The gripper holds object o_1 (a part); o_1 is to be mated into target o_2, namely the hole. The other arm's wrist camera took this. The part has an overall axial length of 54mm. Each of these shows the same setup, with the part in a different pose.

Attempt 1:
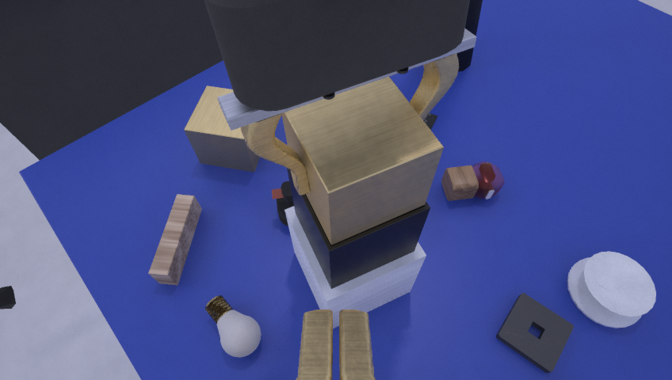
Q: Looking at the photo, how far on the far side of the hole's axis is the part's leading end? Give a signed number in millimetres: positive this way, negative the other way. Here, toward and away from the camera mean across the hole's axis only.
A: -0.1
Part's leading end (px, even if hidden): (355, 184)
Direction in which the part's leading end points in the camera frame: [0.02, 0.53, 0.85]

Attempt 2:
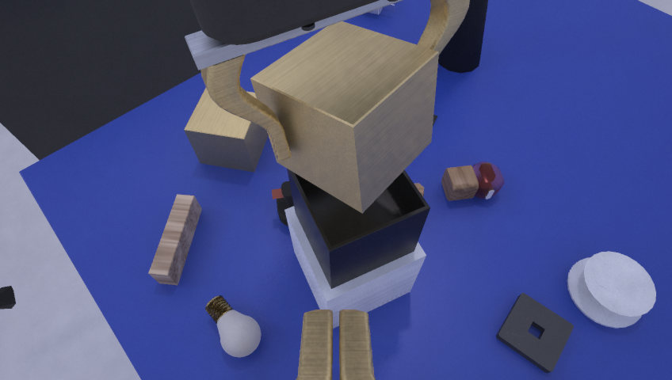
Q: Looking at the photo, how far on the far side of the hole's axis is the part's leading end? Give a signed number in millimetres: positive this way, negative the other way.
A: 1.6
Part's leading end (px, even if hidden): (353, 153)
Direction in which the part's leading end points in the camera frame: [0.11, 0.65, 0.75]

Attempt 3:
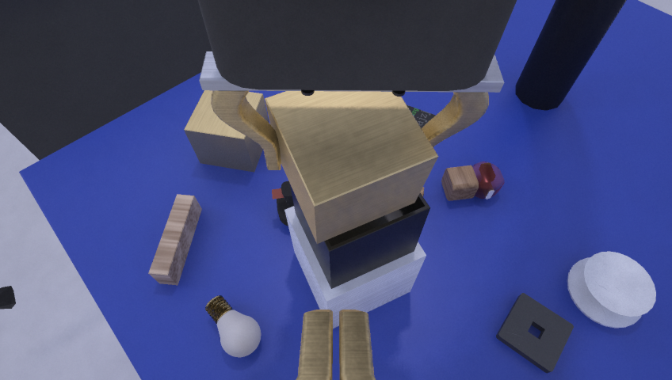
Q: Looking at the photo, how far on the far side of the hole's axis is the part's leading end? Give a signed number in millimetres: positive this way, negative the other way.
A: -2.9
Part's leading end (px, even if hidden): (344, 178)
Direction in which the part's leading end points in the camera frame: [-0.02, 0.41, 0.91]

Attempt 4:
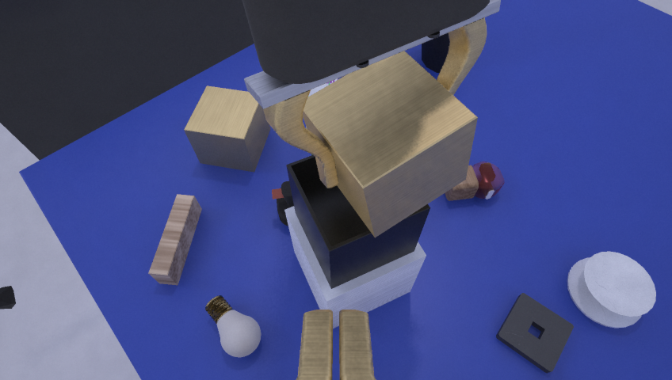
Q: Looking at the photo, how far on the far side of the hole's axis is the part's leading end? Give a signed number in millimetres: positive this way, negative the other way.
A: 3.7
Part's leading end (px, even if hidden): (389, 171)
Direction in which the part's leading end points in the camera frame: [0.17, 0.48, 0.86]

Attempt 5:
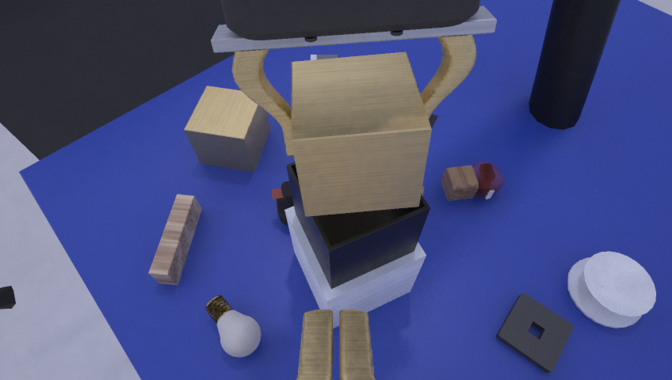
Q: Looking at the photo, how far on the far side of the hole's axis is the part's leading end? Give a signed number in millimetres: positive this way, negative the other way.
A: 0.0
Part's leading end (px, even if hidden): (356, 170)
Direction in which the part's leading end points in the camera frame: [0.05, 0.64, 0.77]

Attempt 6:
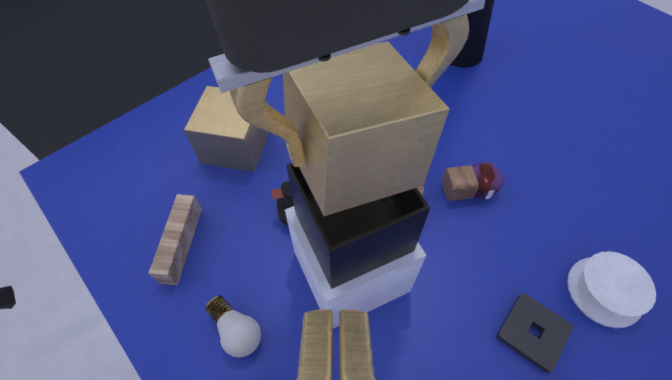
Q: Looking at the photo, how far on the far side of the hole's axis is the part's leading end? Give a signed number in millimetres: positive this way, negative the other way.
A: 4.7
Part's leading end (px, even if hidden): (352, 163)
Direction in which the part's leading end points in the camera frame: [-0.06, 0.64, 0.76]
